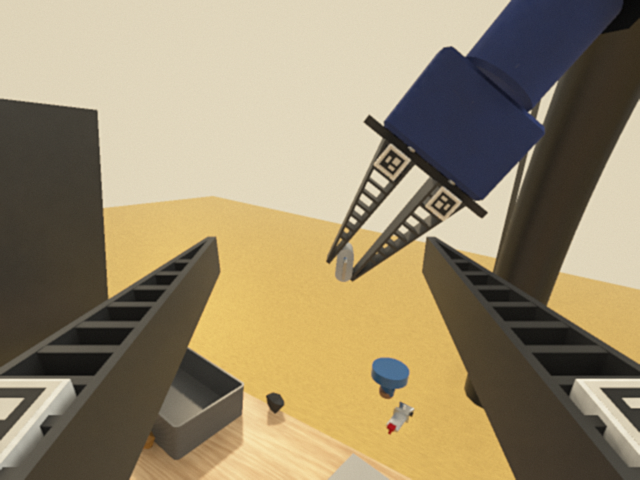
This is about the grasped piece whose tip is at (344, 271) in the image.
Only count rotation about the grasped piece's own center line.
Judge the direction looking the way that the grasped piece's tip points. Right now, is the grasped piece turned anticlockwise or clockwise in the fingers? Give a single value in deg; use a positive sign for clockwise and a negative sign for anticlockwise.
32
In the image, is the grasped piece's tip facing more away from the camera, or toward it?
Toward
